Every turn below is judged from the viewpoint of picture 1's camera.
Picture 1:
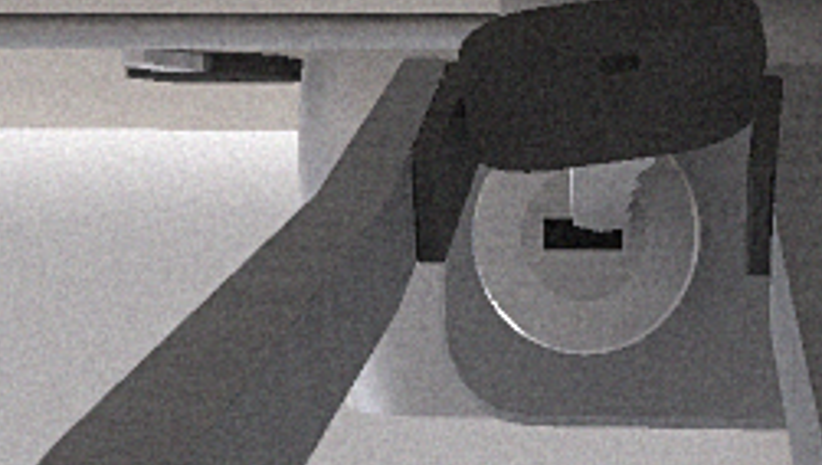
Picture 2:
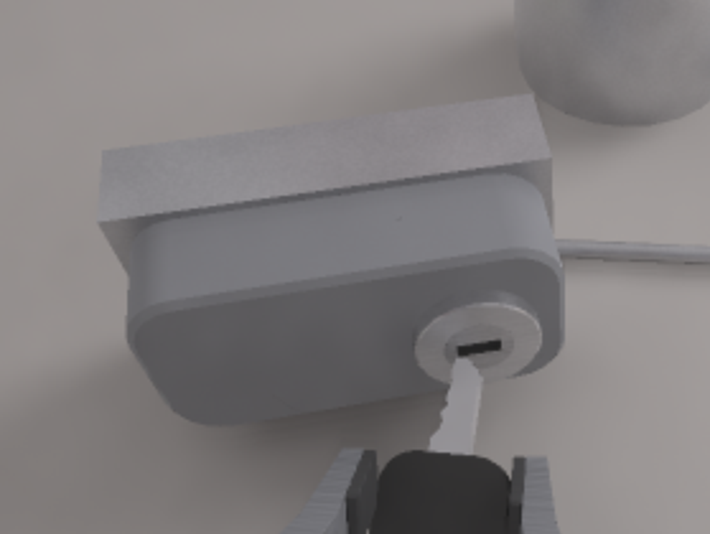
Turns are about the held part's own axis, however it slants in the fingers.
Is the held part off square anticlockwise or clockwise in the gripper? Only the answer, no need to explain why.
Anticlockwise
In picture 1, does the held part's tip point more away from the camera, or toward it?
Away
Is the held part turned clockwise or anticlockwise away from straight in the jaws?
Anticlockwise
